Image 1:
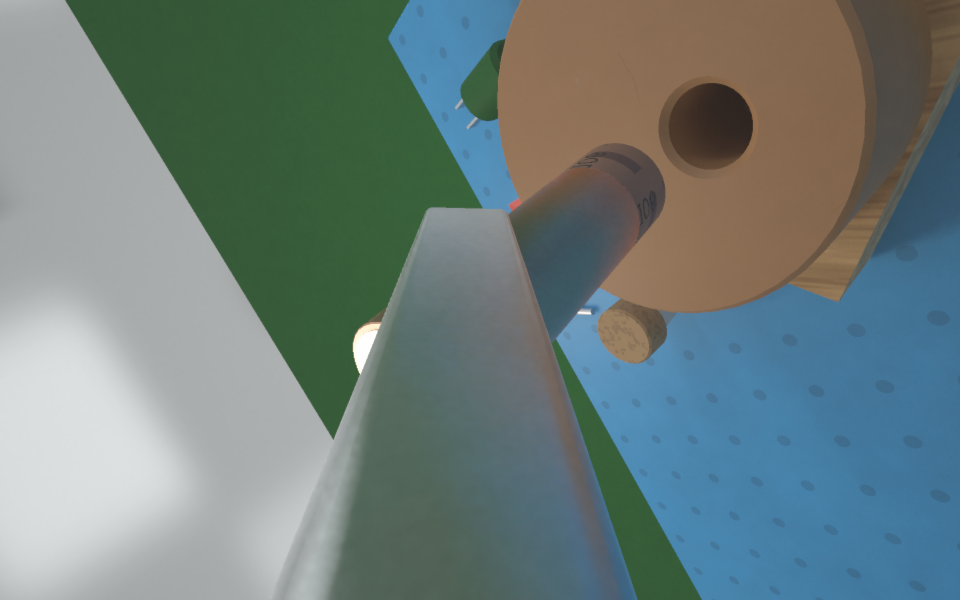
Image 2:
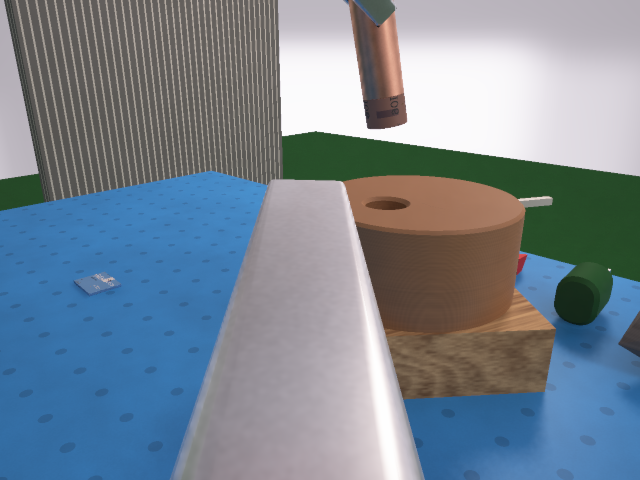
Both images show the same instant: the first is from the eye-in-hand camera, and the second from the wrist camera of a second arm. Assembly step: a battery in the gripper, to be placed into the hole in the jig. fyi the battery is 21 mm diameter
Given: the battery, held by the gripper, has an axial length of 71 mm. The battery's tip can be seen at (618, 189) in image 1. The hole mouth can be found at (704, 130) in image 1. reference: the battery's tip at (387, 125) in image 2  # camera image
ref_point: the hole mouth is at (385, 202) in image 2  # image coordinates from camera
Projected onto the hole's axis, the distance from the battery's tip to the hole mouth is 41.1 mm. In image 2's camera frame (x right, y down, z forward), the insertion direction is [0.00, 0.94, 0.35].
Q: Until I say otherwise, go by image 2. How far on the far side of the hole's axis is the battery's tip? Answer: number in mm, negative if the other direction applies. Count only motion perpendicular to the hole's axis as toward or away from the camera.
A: 2
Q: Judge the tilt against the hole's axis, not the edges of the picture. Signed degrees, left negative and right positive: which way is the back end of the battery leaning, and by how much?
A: -10°
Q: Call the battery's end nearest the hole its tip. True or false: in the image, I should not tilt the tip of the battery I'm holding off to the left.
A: False
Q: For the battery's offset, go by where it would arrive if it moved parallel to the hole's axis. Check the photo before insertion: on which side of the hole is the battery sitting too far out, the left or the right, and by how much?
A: The left, 1 mm
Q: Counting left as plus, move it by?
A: -1 mm
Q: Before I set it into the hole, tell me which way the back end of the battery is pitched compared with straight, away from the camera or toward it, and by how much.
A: Toward the camera by 2°
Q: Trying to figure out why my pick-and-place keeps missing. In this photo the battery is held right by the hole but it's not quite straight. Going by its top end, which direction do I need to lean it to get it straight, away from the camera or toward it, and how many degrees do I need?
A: Away from the camera, 2°
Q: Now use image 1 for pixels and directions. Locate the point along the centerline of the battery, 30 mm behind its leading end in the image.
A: (552, 252)
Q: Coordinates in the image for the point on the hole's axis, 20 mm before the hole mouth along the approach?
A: (665, 152)
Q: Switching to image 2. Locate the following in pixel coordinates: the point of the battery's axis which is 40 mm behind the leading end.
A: (376, 43)
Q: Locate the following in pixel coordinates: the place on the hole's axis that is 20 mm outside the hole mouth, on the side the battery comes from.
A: (387, 166)
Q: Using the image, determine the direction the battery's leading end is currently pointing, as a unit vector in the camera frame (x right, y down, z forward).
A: [0.18, 0.92, 0.36]
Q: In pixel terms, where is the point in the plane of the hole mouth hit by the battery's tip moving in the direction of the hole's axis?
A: (384, 202)
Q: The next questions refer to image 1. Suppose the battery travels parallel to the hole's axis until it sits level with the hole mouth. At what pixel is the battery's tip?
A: (705, 137)
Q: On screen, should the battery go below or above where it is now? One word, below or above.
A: above
